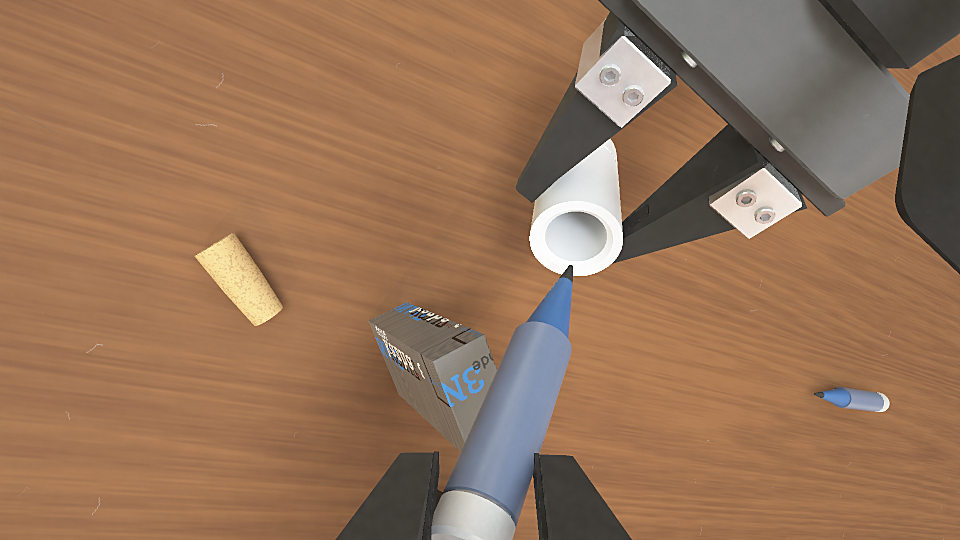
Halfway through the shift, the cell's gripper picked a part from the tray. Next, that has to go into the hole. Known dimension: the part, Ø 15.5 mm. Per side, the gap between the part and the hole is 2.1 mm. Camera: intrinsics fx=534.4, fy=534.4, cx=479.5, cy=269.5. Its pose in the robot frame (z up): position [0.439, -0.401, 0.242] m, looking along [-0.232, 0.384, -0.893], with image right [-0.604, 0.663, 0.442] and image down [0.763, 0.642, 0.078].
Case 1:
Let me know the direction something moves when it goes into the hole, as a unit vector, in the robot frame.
[-0.75, 0.00, -0.66]

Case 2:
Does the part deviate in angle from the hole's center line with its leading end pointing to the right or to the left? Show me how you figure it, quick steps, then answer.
Leading end at [571, 266]
50 mm back along its center line: [521, 396]
If it were straight, that would be at [564, 402]
The difference has a component of 43.0 px to the left
At about 4.39 px/mm, that's 43.0 / 4.39 = 9.8 mm
Its tail end leans asin(9.8 / 50) = 11° that way, so its leading end points to the right
Answer: Right

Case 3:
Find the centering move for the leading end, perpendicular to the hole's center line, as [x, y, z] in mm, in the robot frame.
[-0.6, 0.6, 0.6]

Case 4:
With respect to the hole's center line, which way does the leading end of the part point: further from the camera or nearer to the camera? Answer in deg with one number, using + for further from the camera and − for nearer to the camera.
0

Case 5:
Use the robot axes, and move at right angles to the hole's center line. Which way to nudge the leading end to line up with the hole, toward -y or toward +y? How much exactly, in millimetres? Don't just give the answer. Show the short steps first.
Move to the right ≈ 1.0 mm, along [-0.52, 0.61, 0.59]
Move further from the camera ≈ 0.0 mm, along [0.41, 0.79, -0.46]
y: 1.0 × 0.61 + 0.0 × 0.79 = 0.6 mm
Answer: +y, 0.6 mm
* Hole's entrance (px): [575, 240]
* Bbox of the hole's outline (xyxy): [544, 214, 607, 264]
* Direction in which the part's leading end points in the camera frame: [0.35, -0.61, 0.71]

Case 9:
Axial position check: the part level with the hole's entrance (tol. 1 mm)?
No
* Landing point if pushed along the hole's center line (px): [572, 240]
